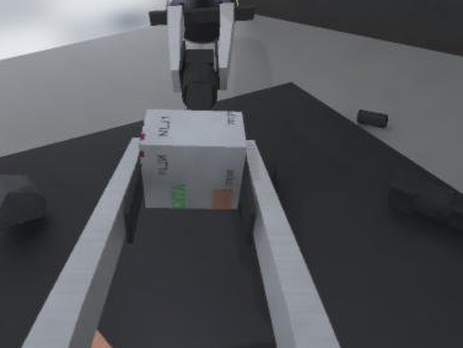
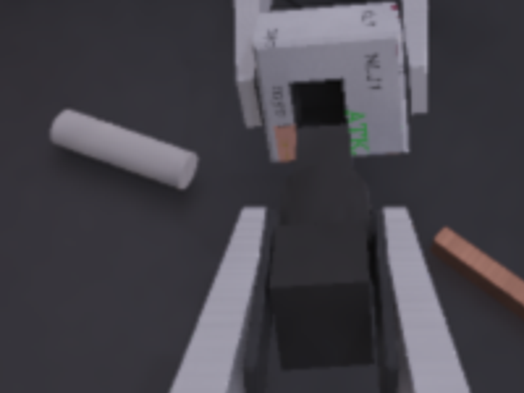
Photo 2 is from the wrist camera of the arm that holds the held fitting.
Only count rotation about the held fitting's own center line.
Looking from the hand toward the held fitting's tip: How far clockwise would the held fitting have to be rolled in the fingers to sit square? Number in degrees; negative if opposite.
+4
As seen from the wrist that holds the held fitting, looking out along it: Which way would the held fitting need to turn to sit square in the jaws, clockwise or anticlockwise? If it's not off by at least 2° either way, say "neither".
clockwise
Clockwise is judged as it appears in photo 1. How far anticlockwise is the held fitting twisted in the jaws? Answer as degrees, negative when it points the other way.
-4
